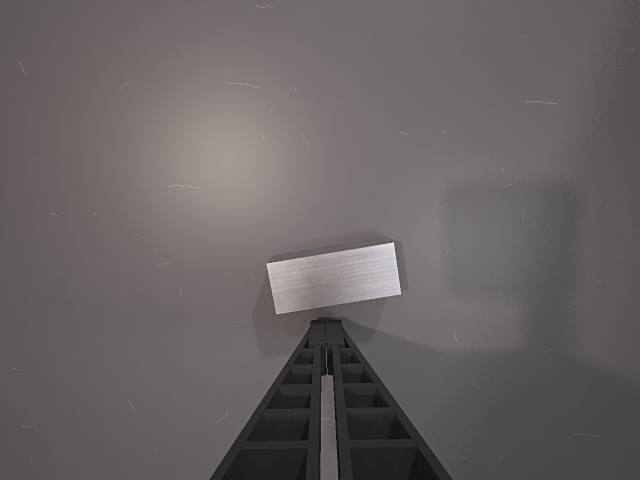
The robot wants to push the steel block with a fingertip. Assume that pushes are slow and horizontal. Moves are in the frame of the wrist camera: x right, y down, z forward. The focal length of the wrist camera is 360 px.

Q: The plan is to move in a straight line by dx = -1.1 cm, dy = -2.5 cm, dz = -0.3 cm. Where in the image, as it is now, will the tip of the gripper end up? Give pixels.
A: (301, 282)

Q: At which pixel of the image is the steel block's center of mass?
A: (333, 273)

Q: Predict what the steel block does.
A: It slides, and turns clockwise by about 30° (seen from above).
